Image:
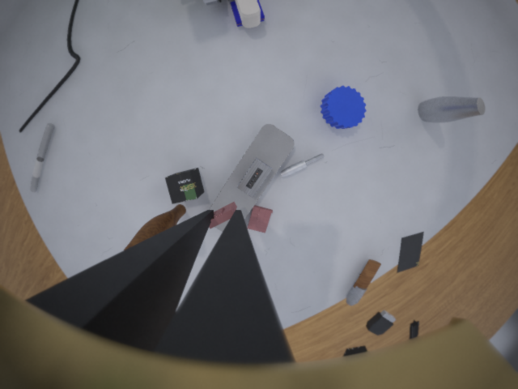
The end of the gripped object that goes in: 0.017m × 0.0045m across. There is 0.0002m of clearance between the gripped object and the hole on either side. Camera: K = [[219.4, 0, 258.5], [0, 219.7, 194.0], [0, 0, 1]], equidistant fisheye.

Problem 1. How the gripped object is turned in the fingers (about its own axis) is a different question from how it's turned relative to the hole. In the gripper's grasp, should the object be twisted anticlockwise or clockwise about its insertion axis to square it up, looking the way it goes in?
Clockwise

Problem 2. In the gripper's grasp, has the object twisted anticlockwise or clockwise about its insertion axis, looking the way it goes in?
Anticlockwise

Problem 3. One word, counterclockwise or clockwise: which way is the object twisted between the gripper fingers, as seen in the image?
counterclockwise

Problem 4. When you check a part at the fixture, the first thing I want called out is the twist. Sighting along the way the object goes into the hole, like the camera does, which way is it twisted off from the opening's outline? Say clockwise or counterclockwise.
clockwise

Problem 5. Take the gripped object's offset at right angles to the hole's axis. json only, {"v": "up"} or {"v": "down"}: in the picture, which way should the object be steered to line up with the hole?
{"v": "up"}

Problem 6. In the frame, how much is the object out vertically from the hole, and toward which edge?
19.3 mm, toward the bottom edge

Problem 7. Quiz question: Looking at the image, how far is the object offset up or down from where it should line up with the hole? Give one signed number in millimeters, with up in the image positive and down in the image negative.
-19.3 mm

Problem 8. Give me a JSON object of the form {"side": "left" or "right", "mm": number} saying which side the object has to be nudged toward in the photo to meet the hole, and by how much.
{"side": "right", "mm": 20.5}
